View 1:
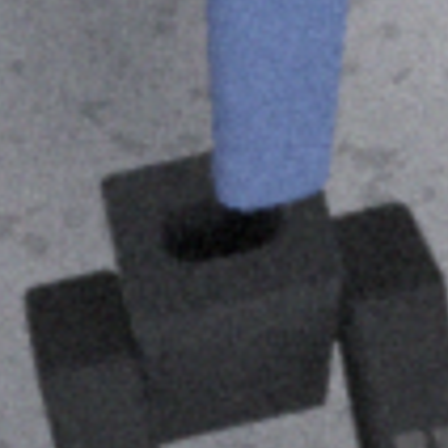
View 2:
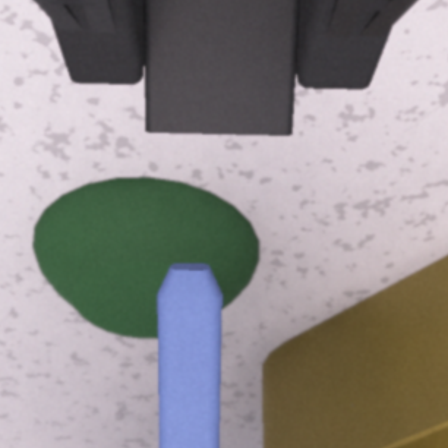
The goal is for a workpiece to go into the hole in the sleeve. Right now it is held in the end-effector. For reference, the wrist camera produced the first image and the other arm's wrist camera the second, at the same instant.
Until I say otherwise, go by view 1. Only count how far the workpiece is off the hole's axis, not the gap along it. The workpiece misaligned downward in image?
Yes
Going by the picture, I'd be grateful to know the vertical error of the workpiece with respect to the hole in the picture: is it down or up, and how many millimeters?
Down, 2.4 mm
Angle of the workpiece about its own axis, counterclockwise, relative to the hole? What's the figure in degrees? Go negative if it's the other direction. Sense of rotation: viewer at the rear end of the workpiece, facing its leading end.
-1.3
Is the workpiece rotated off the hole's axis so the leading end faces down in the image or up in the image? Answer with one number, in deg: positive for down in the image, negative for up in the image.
-2.1
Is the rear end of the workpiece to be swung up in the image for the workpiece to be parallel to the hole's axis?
Yes
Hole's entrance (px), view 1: (221, 226)
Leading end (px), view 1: (271, 189)
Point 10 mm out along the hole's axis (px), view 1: (219, 192)
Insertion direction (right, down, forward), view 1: [0.00, 0.25, 0.97]
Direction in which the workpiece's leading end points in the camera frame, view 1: [0.00, 0.21, 0.98]
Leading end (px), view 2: (190, 266)
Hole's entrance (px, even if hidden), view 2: (219, 118)
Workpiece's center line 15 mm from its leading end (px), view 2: (189, 367)
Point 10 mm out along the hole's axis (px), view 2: (217, 192)
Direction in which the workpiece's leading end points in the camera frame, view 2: [0.01, -0.93, -0.38]
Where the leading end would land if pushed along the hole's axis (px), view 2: (191, 125)
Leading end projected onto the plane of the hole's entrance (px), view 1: (270, 254)
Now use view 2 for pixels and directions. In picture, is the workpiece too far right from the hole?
No
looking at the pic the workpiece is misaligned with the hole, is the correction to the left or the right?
to the right
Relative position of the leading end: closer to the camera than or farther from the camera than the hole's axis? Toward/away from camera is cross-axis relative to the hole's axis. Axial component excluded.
Closer
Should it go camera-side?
No.
